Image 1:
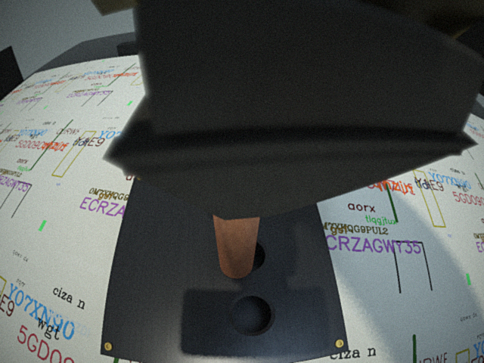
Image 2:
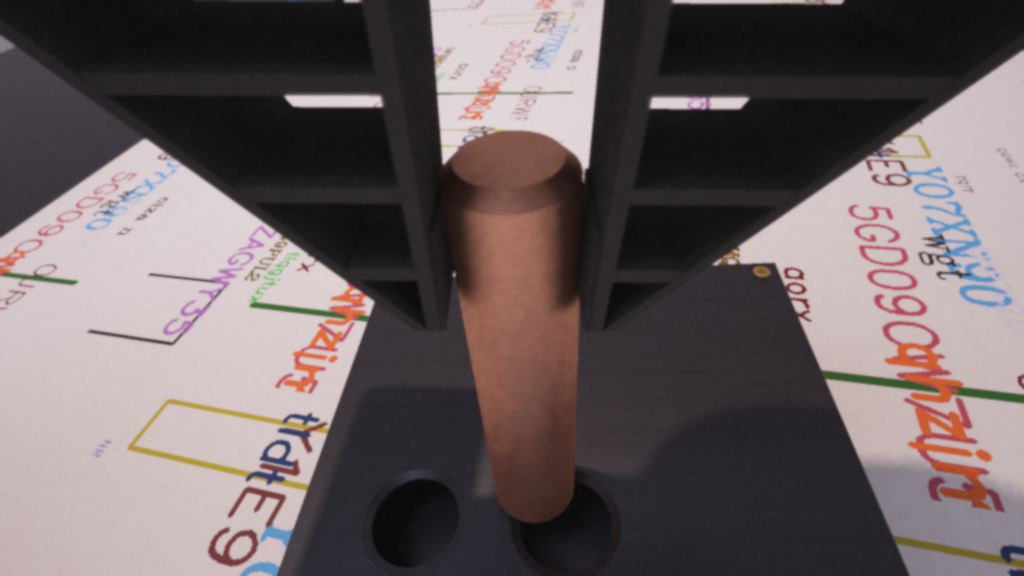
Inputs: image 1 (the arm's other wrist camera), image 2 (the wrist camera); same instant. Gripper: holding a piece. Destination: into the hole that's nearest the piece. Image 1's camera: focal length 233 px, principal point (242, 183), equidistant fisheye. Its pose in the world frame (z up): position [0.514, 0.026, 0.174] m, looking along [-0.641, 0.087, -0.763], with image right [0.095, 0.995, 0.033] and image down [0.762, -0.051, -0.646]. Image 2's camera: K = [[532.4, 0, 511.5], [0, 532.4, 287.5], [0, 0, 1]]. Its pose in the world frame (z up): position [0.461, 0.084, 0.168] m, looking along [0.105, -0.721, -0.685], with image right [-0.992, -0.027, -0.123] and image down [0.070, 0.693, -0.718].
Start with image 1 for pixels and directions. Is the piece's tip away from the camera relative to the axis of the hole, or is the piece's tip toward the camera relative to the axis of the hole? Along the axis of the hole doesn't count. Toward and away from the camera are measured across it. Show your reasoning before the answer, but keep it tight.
Image 1: lower end at (236, 264), hole at (247, 254)
Image 2: lower end at (534, 487), hole at (565, 521)
Let g be the gap along the axis, d the offset away from image 1's camera, and s the offset to the right in image 1
s ≈ -5.7 mm
In image 1 it looks -6.4 mm out along the axis: 0.39 g + 0.92 d + 0.05 s = -6.4
In image 2 it looks 7.5 mm out along the axis: 0.38 g - 0.24 d - 0.89 s = 7.5
Solving: g = 1.7 mm, d = -7.4 mm
Answer: Toward
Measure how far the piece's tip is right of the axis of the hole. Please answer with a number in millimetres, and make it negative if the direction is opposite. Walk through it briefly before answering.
Lower end at (236, 264), hole at (247, 254)
Gap along the axis ≈ 1.7 mm
Pushed straight in, it lands at (236, 265)
Its miss has a component of 10.5 px left
Scale that way ≈ 1.85 px/mm
Offset = 10.5 / 1.85 = 5.7 mm
Answer: -5.7
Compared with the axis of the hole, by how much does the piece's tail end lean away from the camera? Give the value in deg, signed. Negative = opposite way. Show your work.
Lower end at (236, 264)
30 mm back along its center line: (236, 236)
If it were straight, that would be at (237, 240)
The difference has a component of 3.5 px away from the camera
At about 2.12 px/mm, that's 3.5 / 2.12 = 1.7 mm
Its tail end leans asin(1.7 / 30) = 3° that way, so its lower end points toward the camera
Answer: +3
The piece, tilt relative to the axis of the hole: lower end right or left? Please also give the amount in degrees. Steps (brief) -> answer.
Lower end at (236, 264)
30 mm back along its center line: (236, 236)
If it were straight, that would be at (237, 240)
The difference has a component of 1.0 px left
At about 2.4 px/mm, that's 1.0 / 2.4 = 0.4 mm
Its tail end leans asin(0.4 / 30) = 1° that way, so its lower end points right
Answer: 1 degree right
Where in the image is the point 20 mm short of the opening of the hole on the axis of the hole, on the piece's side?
(250, 238)
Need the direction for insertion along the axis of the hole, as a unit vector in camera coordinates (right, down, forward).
[-0.03, 0.65, 0.76]
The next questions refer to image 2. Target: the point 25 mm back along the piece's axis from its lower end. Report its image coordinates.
(529, 425)
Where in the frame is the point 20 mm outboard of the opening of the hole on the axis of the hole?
(559, 476)
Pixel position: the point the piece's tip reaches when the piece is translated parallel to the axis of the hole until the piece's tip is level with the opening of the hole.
(535, 491)
